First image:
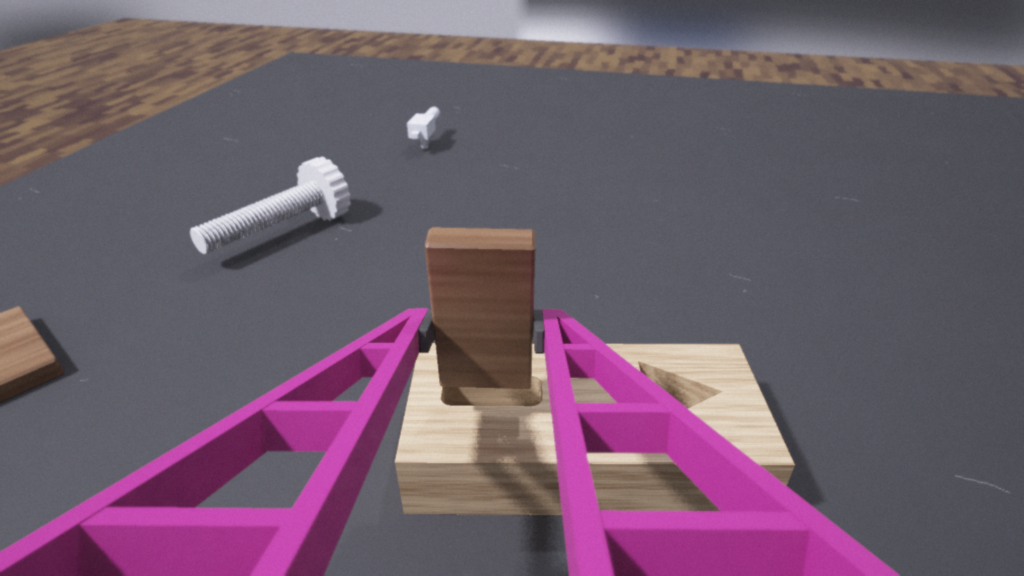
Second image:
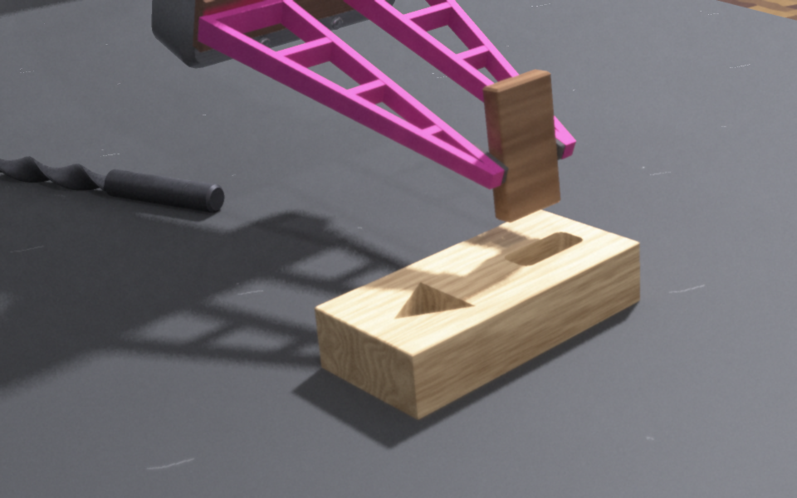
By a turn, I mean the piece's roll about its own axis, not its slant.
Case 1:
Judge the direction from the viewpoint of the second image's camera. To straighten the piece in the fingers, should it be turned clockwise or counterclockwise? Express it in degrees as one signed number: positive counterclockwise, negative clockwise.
+2

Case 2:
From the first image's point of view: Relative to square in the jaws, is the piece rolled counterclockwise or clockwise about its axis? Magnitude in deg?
2° clockwise

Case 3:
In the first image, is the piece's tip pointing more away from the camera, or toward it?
Away

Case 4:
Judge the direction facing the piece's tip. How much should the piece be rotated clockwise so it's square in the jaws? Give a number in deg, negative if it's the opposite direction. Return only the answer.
+2
